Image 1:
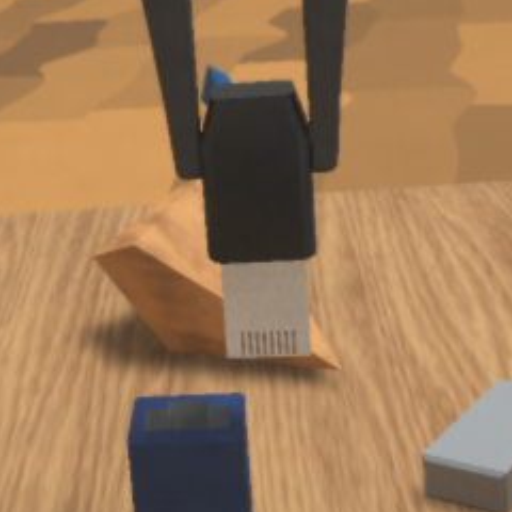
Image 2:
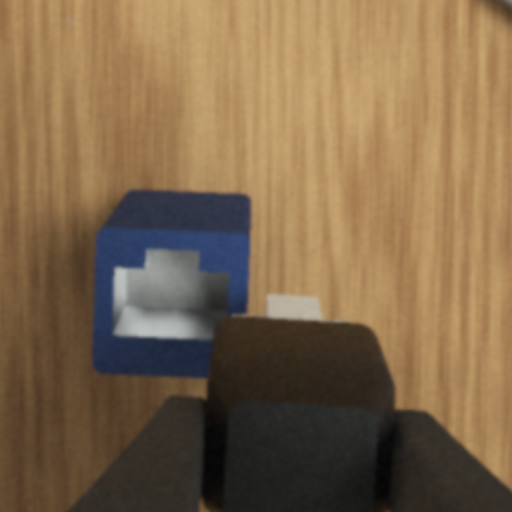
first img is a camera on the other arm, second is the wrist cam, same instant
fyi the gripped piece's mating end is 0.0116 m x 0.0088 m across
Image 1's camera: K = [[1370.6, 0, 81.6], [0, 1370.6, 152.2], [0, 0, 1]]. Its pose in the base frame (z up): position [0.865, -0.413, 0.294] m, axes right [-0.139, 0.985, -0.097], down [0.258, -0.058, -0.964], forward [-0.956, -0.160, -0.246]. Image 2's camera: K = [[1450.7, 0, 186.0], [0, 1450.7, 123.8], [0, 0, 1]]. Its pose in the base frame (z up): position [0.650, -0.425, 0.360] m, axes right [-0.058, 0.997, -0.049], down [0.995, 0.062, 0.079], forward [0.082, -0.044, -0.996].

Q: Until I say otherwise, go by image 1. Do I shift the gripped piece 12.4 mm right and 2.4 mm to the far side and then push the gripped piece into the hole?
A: Not yet. That move goes the wrong way. Move the gripped piece 12.4 mm left and 2.4 mm to the far side. Then push it straight in.
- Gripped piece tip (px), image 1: (269, 348)
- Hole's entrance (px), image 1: (187, 418)
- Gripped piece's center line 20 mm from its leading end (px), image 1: (260, 213)
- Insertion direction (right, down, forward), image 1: [0.10, 0.96, 0.25]
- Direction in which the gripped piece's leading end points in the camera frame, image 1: [0.10, 0.96, 0.25]
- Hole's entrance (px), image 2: (170, 304)
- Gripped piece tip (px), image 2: (289, 349)
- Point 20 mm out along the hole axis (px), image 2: (158, 347)
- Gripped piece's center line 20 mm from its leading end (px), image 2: (294, 404)
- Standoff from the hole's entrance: 11.0 mm
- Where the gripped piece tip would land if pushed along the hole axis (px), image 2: (287, 325)
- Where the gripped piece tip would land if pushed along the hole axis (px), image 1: (274, 420)

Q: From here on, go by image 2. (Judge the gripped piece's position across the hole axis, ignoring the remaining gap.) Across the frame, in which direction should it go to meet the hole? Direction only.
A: left

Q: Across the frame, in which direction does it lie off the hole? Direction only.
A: right
